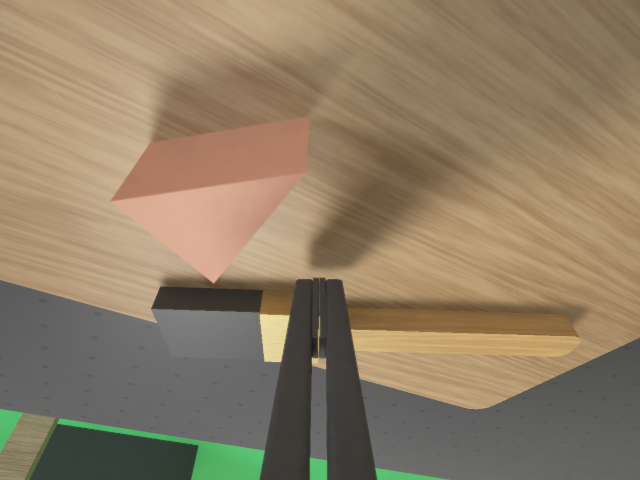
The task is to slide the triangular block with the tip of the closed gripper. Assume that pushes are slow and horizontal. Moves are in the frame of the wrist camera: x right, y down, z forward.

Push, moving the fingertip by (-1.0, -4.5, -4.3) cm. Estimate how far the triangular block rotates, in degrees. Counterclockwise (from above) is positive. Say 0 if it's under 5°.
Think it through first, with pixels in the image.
The push goes from (319, 288) to (284, 147).
In the image, it goes mostly up.
The center of mass is at (219, 191). Projected to the push's height, it's at (222, 182).
The push's line passes right of the center of mass.
Pushing up, right of the center of mass, turns it counterclockwise.
Answer: 31
